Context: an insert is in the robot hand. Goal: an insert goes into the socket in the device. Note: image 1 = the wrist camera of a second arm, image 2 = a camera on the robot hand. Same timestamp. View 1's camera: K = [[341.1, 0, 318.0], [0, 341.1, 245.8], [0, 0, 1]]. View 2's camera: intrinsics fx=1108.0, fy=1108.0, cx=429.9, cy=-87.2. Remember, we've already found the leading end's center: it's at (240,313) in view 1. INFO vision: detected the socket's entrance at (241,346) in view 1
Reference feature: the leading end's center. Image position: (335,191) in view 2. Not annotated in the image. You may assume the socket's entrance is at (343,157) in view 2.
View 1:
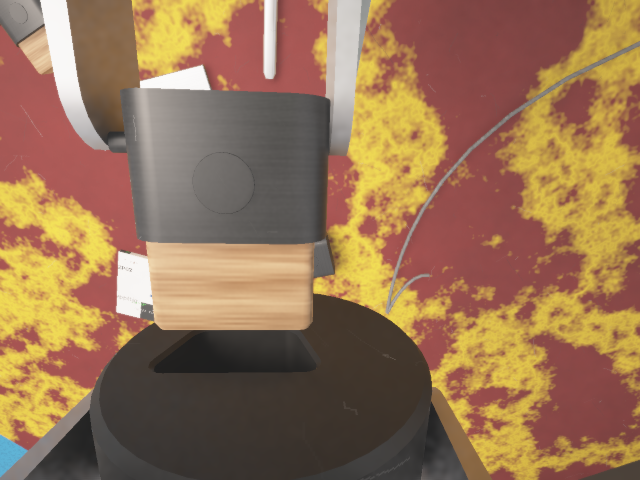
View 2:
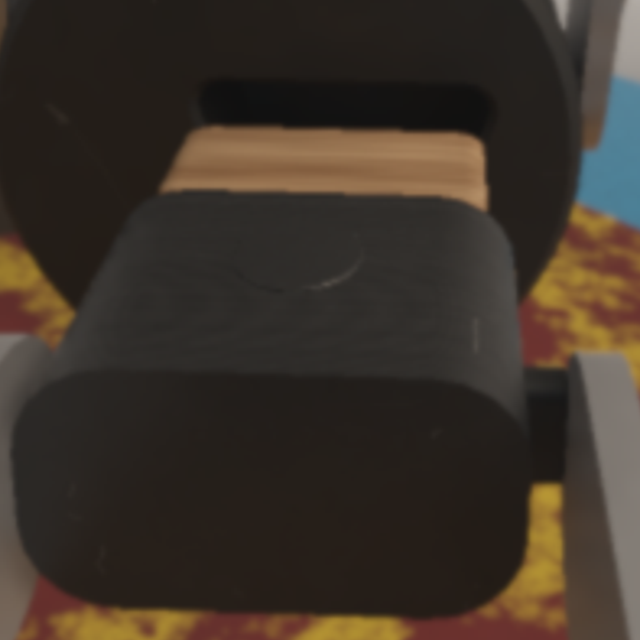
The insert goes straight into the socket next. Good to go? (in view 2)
Yes. It's lined up and straight, so push it straight in.
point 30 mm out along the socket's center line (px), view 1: (236,226)
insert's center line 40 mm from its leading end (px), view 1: (233,137)
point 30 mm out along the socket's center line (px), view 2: (313,298)
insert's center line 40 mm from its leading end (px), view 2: (285,431)
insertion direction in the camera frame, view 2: [0.02, -0.25, 0.97]
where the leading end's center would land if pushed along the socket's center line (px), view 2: (342,157)
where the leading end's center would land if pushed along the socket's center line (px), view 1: (241,346)
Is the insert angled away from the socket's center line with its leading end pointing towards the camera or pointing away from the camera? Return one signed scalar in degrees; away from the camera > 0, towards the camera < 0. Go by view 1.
0.0
